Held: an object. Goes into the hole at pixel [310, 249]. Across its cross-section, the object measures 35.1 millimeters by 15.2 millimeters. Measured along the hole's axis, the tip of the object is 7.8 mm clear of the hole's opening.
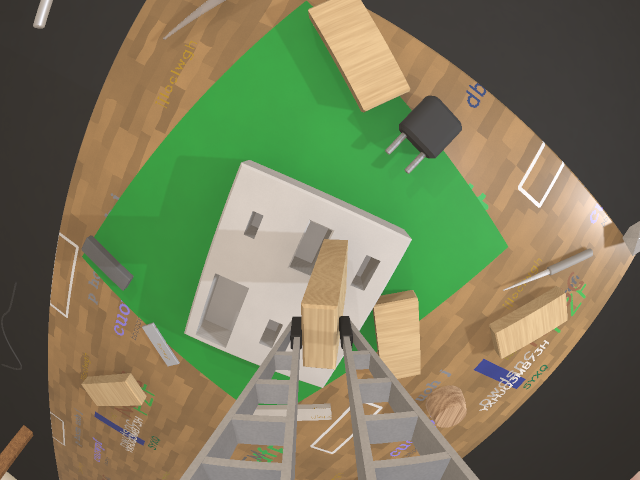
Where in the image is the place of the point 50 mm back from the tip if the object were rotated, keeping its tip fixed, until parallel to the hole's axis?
(338, 301)

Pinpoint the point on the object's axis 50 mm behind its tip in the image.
(327, 303)

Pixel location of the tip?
(335, 264)

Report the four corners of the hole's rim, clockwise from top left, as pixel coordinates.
(310, 221), (332, 231), (310, 276), (289, 267)

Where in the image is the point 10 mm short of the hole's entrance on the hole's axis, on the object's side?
(309, 255)

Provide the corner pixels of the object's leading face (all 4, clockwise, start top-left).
(326, 240), (346, 241), (344, 286), (325, 285)

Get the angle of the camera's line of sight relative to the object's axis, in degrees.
25°

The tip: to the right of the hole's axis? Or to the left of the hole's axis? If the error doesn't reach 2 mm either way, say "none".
Right

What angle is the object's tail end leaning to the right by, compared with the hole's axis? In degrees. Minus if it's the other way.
-7

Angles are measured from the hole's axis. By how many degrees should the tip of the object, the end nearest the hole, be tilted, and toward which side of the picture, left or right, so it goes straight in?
7° to the left

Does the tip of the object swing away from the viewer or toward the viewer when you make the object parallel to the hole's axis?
Away

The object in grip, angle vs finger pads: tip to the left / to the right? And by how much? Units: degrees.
Right, 9°

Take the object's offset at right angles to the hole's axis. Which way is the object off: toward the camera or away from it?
Away from the camera, 6.9 mm.

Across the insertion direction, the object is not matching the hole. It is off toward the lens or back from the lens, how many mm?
Back from the lens, 6.9 mm.

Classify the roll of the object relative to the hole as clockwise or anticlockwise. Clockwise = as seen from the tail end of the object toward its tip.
Anticlockwise
